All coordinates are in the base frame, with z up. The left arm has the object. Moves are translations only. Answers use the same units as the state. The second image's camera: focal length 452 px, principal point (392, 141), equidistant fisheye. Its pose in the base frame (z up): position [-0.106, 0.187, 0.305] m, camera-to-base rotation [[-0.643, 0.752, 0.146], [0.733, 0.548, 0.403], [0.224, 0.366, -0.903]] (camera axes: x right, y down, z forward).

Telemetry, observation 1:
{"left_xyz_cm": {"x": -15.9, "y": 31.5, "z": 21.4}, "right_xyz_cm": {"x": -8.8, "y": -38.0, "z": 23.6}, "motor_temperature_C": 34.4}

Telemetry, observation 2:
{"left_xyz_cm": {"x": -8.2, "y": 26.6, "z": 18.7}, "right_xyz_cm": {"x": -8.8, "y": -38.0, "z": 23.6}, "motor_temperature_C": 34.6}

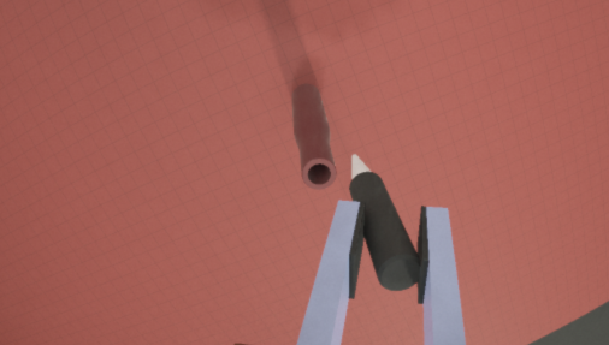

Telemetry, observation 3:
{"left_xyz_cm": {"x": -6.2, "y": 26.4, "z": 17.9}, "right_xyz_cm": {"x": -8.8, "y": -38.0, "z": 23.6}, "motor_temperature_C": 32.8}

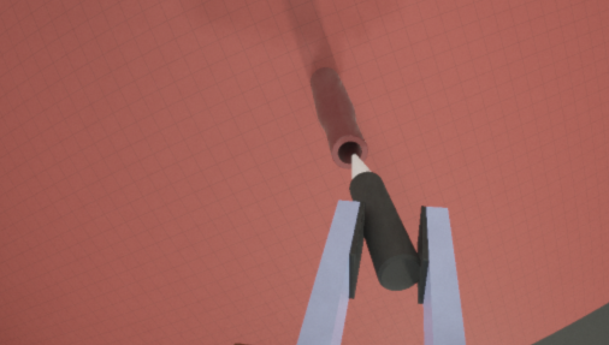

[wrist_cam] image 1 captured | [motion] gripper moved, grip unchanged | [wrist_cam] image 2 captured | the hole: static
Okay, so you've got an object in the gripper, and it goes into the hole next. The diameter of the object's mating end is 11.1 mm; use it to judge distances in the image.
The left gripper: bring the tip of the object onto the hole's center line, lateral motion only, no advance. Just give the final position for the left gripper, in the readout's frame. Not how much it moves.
{"x": -6.0, "y": 26.4, "z": 17.9}
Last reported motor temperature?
32.8 C
